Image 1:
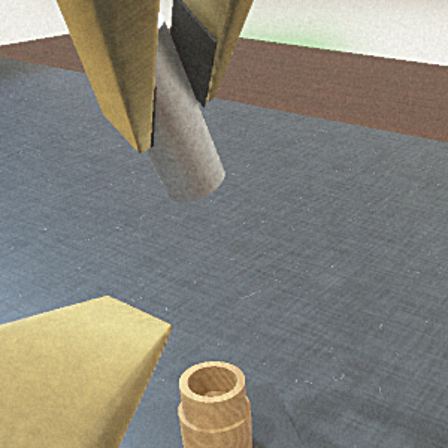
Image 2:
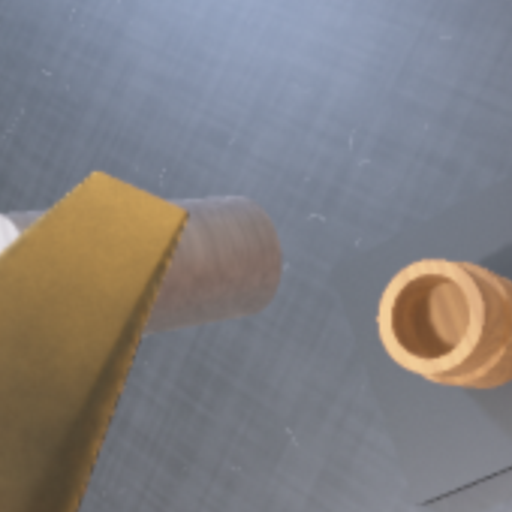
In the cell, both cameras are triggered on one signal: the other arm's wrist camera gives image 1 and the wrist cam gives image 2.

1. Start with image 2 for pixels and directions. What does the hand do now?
Tilt the held peg's tail end 18° toward the top of the picture and 11° toward the viewer, pivoting on its leading end. Shift the held peg 1 mm toward the bottom of the picture. Then guide it straight in.
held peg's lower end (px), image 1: (195, 182)
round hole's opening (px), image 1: (212, 381)
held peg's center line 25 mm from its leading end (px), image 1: (162, 108)
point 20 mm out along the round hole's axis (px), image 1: (208, 342)
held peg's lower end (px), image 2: (240, 255)
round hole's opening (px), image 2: (429, 316)
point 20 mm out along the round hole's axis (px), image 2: (395, 306)
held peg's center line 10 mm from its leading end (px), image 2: (195, 261)
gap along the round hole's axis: 83 mm
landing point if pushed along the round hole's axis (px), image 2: (432, 313)
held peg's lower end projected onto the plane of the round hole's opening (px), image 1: (213, 380)
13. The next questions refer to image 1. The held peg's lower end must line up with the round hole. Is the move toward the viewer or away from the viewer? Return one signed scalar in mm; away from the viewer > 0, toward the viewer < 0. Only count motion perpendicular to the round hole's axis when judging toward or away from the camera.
-1
